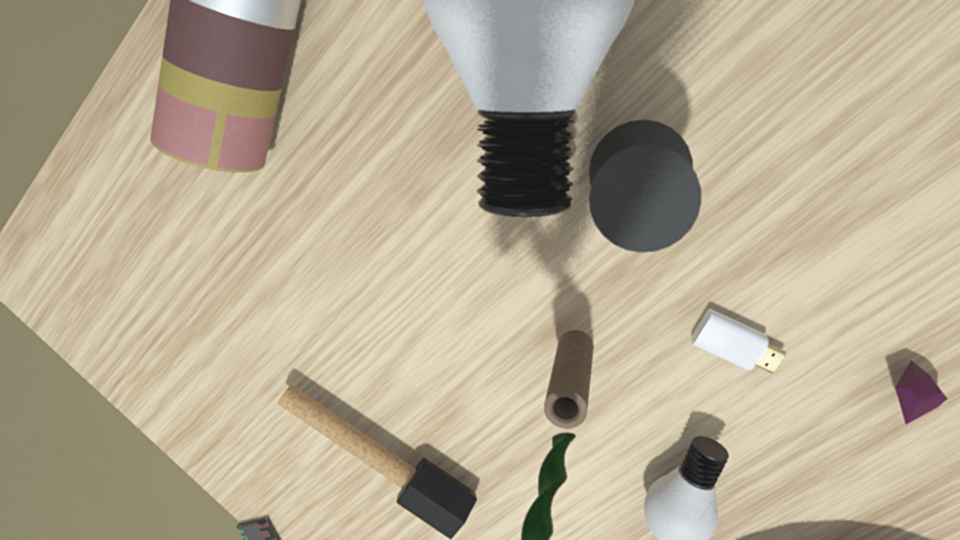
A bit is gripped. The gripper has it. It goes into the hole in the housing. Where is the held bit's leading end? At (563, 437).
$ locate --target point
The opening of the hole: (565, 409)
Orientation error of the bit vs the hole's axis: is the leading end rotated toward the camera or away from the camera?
Toward

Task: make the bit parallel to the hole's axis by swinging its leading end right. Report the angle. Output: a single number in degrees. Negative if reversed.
-4.5

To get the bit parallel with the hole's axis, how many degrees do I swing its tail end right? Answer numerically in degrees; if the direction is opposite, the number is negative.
4.5

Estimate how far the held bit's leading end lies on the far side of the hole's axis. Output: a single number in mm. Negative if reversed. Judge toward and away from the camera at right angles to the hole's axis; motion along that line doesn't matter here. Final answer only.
1.3

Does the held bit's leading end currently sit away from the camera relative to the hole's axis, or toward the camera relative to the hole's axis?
Away
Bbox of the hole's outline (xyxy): [552, 398, 578, 421]
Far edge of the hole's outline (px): (563, 421)
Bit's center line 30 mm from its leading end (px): (539, 524)
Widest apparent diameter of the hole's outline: 27 px
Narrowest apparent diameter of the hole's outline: 23 px
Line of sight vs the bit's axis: 39.6°

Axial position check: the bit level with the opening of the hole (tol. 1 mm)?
No
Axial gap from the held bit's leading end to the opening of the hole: 11.3 mm
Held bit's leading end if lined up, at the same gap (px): (561, 432)
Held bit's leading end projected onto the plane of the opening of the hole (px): (567, 414)
